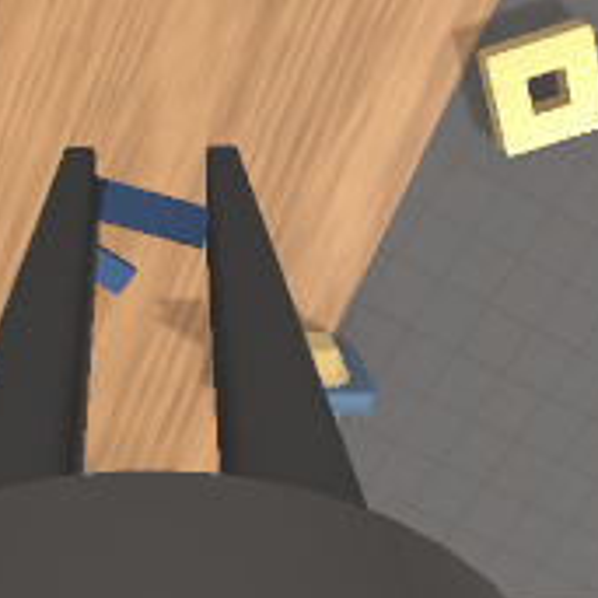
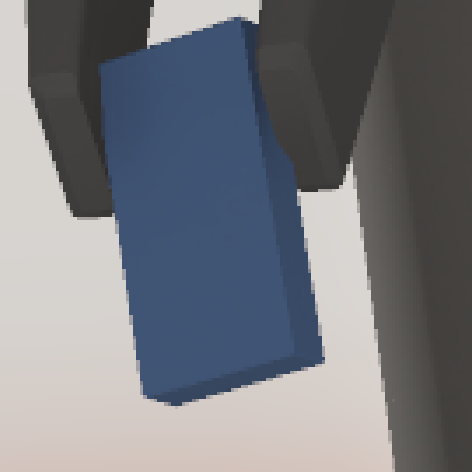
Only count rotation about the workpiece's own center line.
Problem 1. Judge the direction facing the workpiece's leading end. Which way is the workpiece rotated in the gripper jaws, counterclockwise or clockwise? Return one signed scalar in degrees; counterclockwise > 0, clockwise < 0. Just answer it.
+16.2
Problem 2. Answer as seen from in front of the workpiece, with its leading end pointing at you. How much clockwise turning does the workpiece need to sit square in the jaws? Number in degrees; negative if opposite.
+16.2
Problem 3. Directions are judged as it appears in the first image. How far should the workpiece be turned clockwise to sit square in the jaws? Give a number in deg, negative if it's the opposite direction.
-16.2
